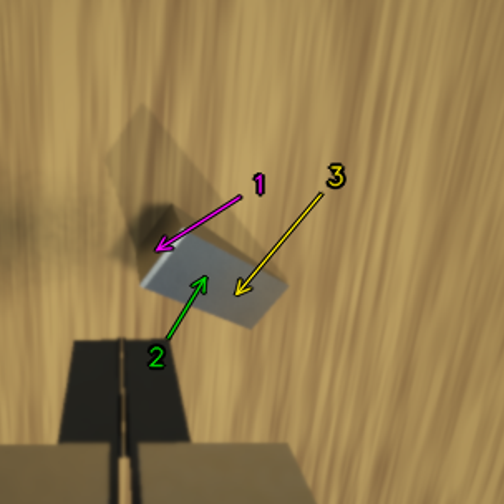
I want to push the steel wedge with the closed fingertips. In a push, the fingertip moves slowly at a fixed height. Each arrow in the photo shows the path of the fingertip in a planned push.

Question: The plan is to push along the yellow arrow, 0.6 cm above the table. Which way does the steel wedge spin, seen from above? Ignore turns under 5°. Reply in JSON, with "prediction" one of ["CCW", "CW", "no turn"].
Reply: {"prediction": "CW"}
